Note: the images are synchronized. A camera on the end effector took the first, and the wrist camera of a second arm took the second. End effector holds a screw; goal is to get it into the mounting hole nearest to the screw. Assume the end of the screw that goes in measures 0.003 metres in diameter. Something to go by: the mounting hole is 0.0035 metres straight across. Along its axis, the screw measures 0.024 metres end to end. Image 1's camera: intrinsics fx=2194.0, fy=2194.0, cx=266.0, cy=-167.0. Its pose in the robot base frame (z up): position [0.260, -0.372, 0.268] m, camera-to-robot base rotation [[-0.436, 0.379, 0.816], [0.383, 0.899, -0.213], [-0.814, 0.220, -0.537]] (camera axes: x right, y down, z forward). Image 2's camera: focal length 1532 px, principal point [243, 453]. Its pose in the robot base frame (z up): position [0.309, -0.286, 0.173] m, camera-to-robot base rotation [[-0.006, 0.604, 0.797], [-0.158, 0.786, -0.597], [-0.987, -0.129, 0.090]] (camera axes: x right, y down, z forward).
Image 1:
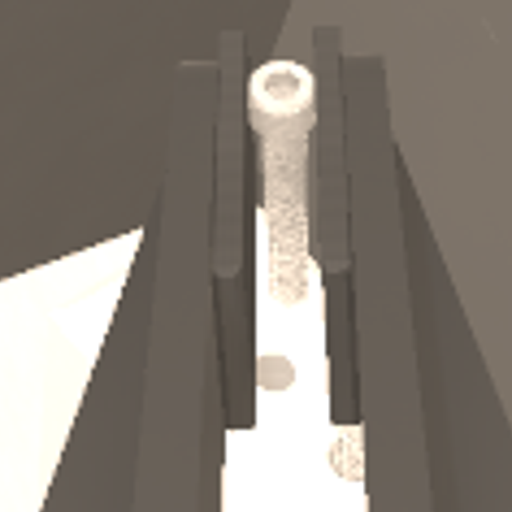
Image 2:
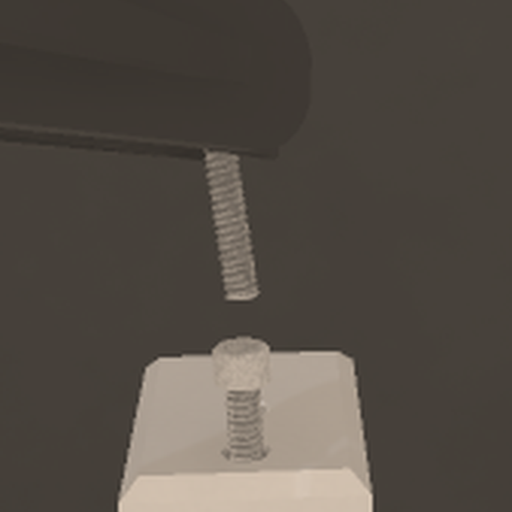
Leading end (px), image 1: [289, 291]
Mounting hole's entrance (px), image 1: [273, 369]
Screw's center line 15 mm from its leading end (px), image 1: [284, 167]
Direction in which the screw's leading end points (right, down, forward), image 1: [0.03, 0.72, 0.69]
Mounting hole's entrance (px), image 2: [247, 408]
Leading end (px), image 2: [242, 296]
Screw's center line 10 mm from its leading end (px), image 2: [224, 181]
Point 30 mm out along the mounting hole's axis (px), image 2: [230, 65]
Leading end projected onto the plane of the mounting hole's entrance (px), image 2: [248, 408]
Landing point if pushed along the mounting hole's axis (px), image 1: [274, 370]
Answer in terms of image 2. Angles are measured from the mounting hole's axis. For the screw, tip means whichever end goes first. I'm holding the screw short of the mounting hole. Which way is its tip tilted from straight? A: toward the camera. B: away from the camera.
A
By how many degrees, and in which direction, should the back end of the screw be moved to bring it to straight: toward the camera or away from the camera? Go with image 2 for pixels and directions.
5°, toward the camera
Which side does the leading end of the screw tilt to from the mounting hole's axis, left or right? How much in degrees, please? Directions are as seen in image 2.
6° right
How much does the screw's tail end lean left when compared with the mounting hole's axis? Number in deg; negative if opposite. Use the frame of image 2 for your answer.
+6
